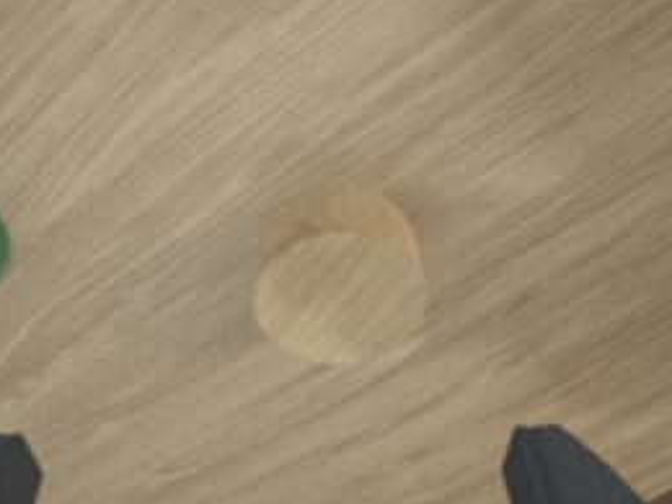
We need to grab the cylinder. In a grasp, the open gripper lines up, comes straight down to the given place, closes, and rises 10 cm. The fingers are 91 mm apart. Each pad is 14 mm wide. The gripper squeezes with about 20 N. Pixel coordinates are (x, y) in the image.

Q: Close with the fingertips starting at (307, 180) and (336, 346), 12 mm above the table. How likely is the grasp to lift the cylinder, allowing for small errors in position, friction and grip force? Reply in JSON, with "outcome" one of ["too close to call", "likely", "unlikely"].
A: {"outcome": "likely"}
